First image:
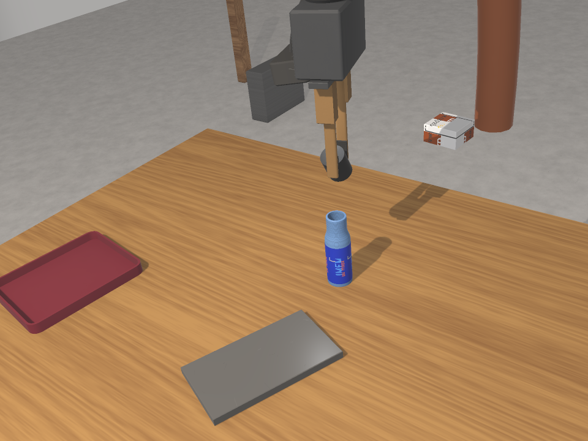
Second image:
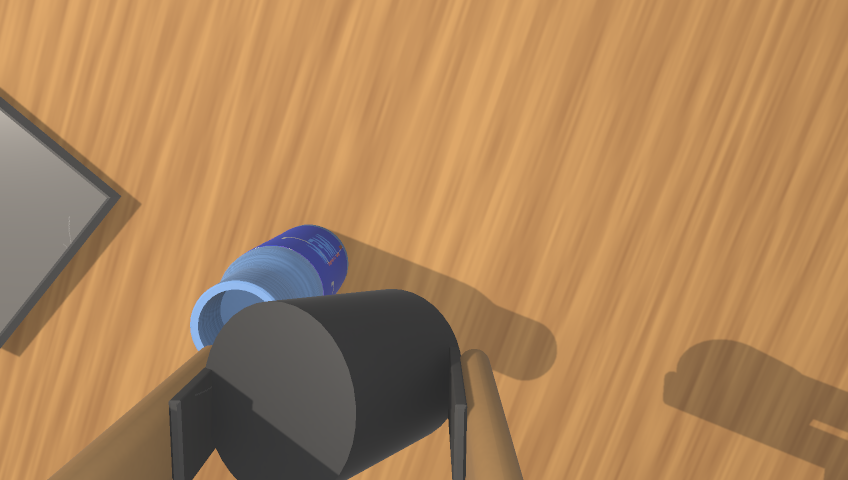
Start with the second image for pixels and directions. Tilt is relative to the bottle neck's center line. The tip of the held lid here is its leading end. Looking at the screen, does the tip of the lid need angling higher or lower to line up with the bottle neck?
Higher
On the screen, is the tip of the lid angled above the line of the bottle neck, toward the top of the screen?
No
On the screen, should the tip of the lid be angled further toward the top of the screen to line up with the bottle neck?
Yes
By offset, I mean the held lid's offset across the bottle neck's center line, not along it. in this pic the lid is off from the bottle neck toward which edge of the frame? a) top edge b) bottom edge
a
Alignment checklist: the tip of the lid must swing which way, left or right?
left
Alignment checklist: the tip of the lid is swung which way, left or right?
right
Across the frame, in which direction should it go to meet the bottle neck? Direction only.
left
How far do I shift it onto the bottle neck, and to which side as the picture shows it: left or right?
37.5 mm to the left
